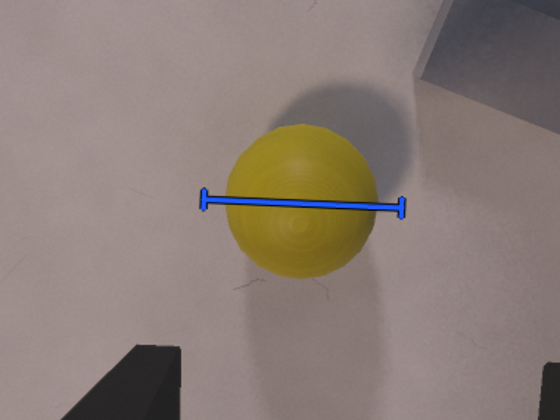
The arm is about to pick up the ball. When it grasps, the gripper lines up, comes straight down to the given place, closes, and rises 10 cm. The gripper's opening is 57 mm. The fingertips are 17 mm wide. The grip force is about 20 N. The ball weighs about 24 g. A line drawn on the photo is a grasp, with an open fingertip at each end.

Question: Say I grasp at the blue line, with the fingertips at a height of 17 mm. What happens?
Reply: It's held firmly, and lifts cleanly.
